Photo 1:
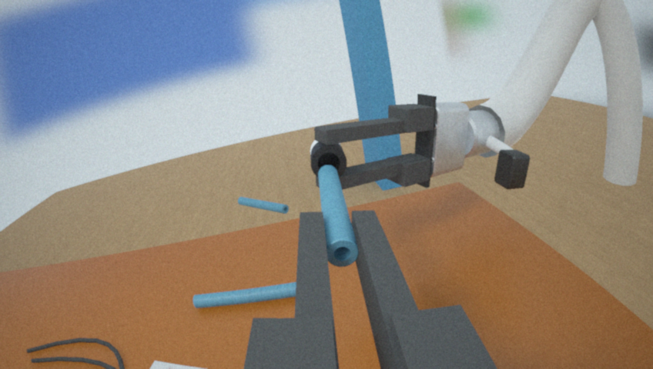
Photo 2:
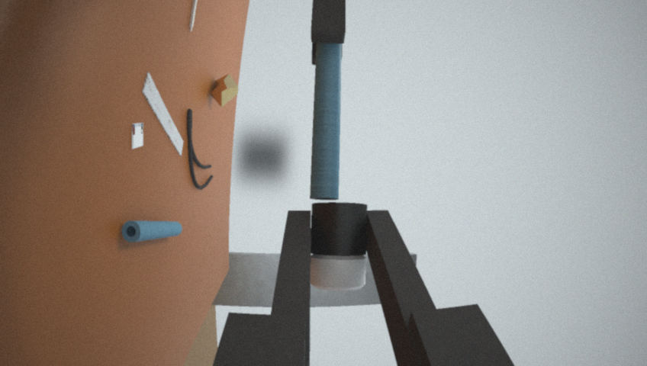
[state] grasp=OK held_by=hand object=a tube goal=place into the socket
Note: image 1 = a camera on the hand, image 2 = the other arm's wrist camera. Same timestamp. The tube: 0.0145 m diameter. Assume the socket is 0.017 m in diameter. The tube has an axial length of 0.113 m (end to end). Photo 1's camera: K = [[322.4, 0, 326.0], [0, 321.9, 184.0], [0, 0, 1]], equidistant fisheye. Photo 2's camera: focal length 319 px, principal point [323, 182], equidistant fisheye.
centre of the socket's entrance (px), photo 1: [328, 163]
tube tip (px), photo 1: [327, 174]
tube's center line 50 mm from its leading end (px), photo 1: [332, 199]
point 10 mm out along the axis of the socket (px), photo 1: [329, 167]
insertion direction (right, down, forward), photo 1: [-0.05, -0.34, 0.94]
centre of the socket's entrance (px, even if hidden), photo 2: [339, 204]
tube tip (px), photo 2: [324, 198]
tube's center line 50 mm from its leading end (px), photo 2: [327, 105]
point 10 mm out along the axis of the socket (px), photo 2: [339, 184]
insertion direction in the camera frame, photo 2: [-0.03, 0.99, -0.14]
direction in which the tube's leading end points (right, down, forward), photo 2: [-0.03, 0.99, -0.14]
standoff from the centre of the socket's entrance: 3 mm
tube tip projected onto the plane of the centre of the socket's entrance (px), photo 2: [324, 204]
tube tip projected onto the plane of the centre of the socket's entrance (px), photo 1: [327, 173]
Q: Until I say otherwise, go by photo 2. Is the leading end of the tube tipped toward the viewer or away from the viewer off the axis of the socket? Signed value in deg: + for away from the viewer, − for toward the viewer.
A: 0
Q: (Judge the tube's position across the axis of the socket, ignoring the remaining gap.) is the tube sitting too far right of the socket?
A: no
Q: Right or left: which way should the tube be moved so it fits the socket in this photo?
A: right
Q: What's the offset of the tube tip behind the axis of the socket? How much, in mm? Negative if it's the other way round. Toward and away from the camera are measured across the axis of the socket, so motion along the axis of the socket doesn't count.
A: 1
